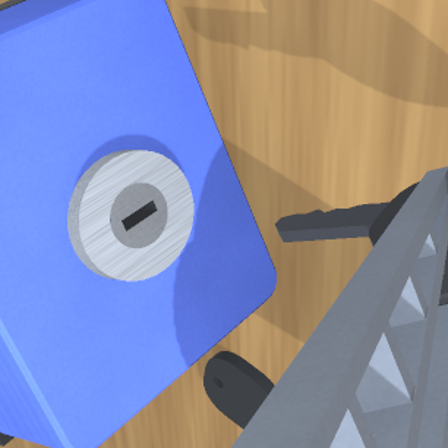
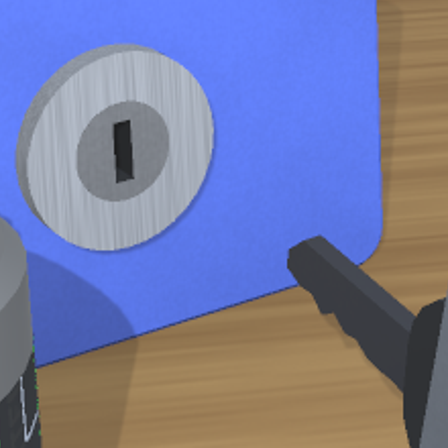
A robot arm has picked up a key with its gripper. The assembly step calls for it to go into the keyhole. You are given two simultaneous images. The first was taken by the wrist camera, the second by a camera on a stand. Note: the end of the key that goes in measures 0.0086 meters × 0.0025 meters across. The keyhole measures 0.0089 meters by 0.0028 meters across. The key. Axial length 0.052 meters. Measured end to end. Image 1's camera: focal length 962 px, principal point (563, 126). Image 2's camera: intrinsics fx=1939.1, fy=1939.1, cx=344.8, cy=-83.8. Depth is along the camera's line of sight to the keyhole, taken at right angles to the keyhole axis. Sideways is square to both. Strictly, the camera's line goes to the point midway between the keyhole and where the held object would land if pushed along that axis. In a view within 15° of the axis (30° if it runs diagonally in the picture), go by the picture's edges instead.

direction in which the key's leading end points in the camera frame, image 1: [-0.92, 0.10, 0.37]
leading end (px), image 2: (296, 255)
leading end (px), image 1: (280, 226)
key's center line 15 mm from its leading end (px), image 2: (368, 319)
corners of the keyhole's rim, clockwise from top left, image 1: (121, 220), (152, 199), (157, 210), (126, 231)

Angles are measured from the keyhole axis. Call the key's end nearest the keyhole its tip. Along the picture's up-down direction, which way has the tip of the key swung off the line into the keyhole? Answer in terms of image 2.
Upward
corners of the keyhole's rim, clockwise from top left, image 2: (112, 123), (130, 119), (133, 178), (116, 183)
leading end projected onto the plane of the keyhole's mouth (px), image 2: (127, 146)
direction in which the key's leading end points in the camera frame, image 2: [-0.57, -0.36, 0.73]
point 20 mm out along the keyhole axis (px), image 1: (200, 220)
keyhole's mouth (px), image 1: (139, 215)
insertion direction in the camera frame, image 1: [-0.87, -0.01, 0.50]
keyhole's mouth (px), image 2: (123, 151)

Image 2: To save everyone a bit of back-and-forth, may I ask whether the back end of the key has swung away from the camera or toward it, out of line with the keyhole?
Away

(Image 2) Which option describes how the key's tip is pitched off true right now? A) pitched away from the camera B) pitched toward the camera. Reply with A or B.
B
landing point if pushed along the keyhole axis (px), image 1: (136, 214)
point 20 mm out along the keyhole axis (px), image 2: (192, 196)

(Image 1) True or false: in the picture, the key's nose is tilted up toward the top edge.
False

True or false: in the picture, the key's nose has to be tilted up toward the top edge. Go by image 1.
True
